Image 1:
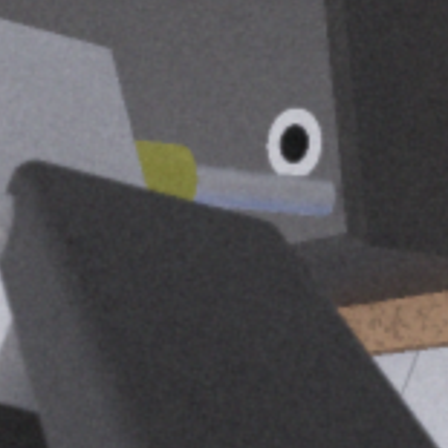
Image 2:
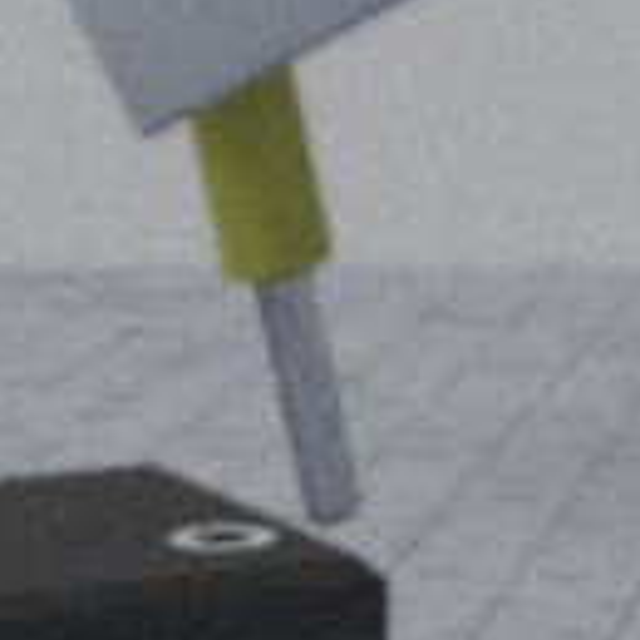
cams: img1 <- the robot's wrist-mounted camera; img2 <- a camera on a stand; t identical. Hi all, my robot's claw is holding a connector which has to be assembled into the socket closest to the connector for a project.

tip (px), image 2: (335, 518)
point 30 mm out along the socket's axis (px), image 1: (80, 108)
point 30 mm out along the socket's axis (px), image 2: (211, 106)
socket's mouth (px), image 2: (222, 537)
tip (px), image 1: (328, 197)
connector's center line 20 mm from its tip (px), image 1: (159, 181)

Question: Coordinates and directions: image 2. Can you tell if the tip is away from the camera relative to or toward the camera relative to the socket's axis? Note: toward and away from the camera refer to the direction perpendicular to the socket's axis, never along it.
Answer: toward
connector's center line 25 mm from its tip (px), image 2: (256, 165)
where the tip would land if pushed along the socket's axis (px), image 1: (341, 199)

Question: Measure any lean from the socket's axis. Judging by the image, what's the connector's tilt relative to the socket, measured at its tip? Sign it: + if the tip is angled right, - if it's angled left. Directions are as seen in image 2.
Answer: 11°

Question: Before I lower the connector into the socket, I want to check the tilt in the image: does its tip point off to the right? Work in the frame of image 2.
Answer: Yes
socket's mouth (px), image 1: (294, 143)
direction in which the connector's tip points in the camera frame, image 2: [0.23, 0.93, 0.29]
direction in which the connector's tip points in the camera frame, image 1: [0.92, 0.14, 0.35]

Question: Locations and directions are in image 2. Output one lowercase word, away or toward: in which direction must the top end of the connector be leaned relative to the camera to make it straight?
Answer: away

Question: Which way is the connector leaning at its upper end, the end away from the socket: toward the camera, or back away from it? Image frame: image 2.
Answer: Toward the camera
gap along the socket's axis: 2.0 mm

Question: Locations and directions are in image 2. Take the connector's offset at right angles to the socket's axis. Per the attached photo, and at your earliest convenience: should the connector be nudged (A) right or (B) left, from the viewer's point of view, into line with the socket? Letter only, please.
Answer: B

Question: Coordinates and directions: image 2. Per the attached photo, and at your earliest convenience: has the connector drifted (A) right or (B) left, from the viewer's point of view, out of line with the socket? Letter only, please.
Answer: A
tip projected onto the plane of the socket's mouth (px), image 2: (336, 547)

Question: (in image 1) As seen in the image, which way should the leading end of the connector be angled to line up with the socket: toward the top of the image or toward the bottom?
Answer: bottom

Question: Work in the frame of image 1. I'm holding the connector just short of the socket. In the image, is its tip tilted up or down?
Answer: Up
